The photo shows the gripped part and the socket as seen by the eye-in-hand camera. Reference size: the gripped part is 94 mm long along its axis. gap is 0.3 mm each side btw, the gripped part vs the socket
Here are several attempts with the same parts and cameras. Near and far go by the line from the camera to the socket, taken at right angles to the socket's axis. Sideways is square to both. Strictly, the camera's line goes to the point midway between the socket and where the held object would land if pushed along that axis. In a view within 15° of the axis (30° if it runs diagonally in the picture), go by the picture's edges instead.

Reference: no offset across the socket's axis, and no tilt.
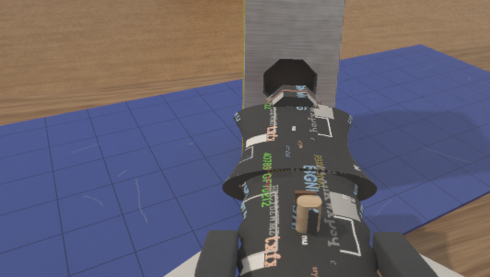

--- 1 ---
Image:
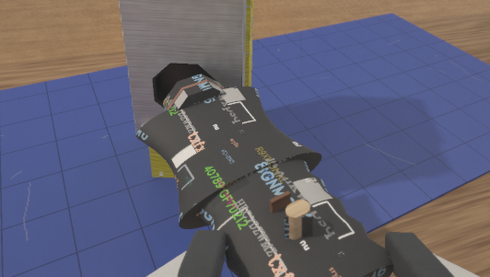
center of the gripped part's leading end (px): (192, 101)
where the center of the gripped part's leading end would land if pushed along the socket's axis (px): (195, 92)
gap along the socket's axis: 6.5 mm

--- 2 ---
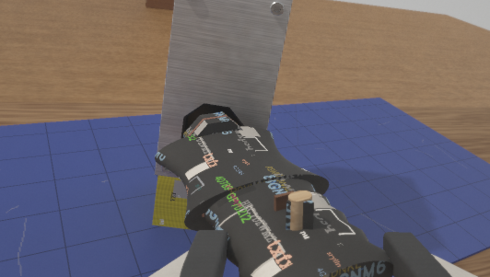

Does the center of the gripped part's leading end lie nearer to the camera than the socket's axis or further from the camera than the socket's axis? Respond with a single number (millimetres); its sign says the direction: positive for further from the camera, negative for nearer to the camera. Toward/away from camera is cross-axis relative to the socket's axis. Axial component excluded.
0.2

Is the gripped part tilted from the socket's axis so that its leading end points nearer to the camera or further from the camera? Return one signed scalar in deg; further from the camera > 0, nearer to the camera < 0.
11
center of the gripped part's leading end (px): (210, 138)
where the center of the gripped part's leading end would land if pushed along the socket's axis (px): (212, 133)
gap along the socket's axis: 5.1 mm

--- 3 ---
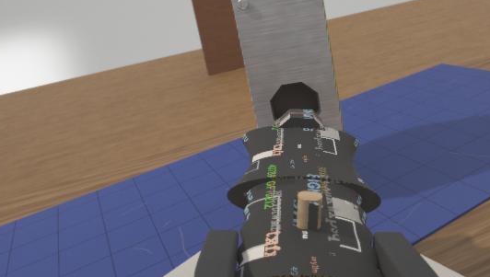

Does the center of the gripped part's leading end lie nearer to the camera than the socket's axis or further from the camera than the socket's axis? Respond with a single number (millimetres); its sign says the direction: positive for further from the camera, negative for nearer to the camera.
-1.6

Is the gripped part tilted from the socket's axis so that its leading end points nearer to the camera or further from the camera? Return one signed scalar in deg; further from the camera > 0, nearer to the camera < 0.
0
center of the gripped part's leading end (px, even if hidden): (299, 133)
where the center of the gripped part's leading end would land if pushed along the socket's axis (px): (297, 103)
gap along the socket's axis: 41.0 mm

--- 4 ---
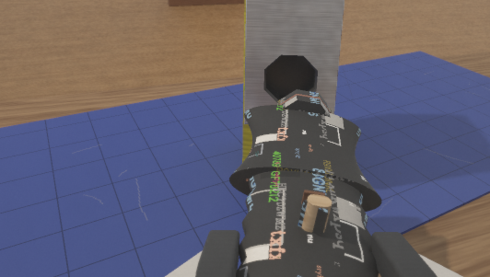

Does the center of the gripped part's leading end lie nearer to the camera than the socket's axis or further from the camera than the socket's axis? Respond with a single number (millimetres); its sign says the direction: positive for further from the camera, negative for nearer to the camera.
5.2

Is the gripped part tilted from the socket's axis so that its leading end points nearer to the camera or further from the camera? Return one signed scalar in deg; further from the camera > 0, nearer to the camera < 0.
0
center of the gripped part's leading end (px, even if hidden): (302, 114)
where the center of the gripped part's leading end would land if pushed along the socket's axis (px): (298, 89)
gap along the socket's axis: 27.1 mm

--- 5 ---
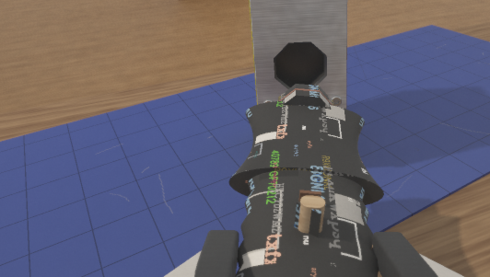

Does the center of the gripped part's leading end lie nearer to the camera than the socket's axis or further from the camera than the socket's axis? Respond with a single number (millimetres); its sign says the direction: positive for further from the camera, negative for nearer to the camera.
6.0
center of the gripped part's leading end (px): (304, 107)
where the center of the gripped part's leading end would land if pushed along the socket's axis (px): (300, 78)
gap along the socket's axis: 30.6 mm

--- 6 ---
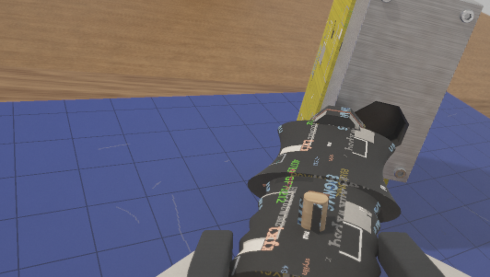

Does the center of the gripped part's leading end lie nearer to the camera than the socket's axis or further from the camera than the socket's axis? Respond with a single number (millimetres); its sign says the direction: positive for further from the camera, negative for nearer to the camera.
-7.9

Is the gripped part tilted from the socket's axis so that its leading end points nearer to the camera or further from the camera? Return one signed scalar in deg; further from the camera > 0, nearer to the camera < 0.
12
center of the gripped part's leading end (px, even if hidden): (337, 131)
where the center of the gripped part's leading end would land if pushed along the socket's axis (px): (335, 126)
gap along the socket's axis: 3.6 mm

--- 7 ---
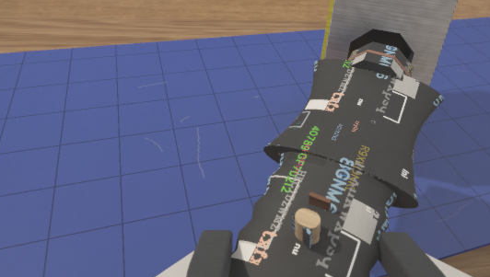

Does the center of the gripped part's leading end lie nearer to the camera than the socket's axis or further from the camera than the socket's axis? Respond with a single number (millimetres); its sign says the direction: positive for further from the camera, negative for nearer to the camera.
-3.1

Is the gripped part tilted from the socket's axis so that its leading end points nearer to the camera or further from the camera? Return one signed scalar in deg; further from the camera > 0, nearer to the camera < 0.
-9
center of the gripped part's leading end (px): (381, 66)
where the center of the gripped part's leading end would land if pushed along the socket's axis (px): (380, 52)
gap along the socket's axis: 11.7 mm
